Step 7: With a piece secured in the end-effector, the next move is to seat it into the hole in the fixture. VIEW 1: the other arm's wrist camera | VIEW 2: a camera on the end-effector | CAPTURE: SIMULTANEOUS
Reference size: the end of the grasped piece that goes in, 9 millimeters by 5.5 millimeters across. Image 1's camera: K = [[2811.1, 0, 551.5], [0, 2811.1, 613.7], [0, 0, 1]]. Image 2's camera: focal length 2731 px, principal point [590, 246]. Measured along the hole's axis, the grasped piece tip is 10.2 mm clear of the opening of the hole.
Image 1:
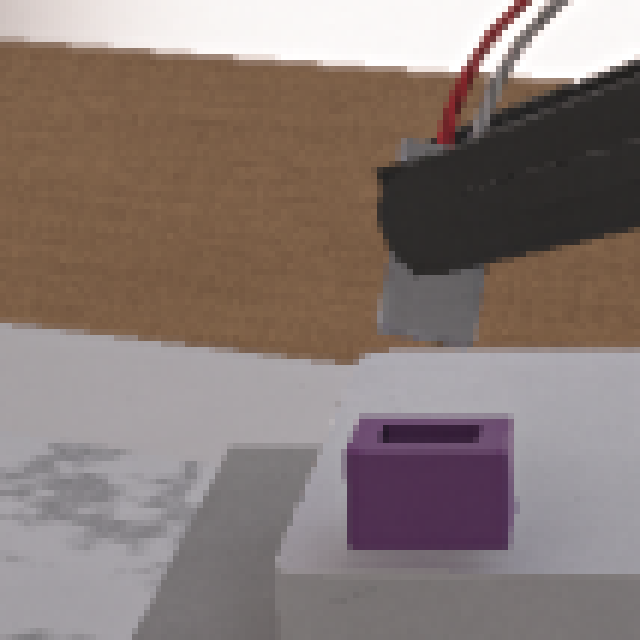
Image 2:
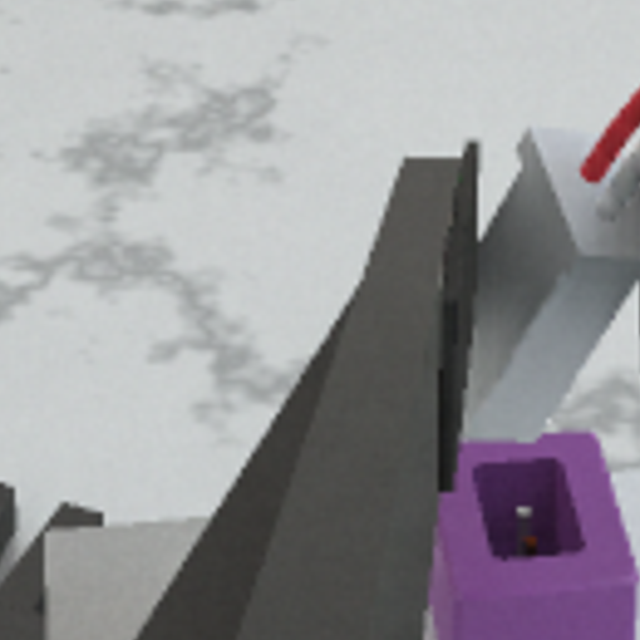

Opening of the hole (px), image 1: [430, 432]
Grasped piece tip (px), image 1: [423, 339]
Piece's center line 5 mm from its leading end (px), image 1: [432, 287]
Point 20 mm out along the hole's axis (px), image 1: [424, 229]
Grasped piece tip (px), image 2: [479, 388]
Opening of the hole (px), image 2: [527, 507]
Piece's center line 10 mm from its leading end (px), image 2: [543, 282]
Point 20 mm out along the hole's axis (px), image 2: [536, 259]
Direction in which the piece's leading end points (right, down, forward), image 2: [-0.41, 0.68, 0.61]
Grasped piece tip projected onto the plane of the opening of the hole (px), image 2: [477, 511]
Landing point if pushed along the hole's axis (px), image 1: [426, 442]
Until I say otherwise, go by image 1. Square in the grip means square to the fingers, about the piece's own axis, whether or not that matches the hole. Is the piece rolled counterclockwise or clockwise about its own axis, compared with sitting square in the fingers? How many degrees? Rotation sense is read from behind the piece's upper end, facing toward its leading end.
Counterclockwise, 19.4°
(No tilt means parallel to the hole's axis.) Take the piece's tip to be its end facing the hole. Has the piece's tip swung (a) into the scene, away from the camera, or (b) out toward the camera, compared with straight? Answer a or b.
b
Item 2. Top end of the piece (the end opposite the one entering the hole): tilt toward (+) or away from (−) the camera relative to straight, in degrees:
-19.8°
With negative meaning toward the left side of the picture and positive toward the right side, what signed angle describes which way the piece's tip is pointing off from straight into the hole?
-11.9°
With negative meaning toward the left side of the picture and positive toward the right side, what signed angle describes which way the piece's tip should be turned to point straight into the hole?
+11.9°
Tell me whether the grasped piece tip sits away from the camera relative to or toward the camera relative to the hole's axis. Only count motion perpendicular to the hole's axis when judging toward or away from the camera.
Toward
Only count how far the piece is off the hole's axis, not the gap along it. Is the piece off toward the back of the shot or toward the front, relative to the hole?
Toward the front
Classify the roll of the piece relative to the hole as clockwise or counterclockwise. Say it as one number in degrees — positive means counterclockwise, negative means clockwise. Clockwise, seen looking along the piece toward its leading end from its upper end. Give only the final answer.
9.9
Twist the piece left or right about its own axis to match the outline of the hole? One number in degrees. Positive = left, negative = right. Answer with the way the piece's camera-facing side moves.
9.9
